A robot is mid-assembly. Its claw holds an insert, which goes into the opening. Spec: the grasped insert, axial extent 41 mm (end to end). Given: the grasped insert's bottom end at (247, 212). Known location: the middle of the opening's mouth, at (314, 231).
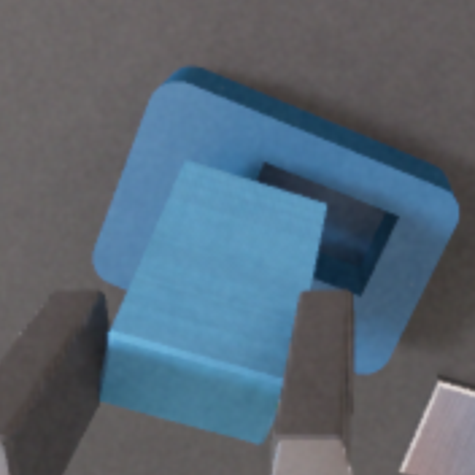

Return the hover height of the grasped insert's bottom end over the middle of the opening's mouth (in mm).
7.5 mm
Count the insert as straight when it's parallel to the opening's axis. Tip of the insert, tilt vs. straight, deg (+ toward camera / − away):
21°
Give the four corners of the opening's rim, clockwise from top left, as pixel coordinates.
(264, 161), (399, 216), (361, 296), (228, 246)
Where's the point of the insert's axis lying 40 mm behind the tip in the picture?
(192, 387)
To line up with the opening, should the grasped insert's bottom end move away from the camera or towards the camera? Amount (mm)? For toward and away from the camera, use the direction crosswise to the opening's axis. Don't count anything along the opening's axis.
Away, 4.3 mm
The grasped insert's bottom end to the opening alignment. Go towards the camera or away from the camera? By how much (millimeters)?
Away, 4.3 mm
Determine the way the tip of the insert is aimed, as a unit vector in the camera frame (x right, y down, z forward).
[0.08, -0.61, 0.79]
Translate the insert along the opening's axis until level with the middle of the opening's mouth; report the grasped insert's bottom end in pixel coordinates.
(251, 199)
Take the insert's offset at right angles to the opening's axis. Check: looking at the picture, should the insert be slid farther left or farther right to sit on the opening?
Farther right
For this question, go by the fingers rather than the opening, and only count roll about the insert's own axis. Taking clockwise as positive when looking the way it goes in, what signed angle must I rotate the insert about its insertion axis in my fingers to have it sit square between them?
-19°
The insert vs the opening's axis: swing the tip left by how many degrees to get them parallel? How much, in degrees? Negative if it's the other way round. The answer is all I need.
3
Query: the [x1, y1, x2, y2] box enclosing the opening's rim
[228, 161, 399, 296]
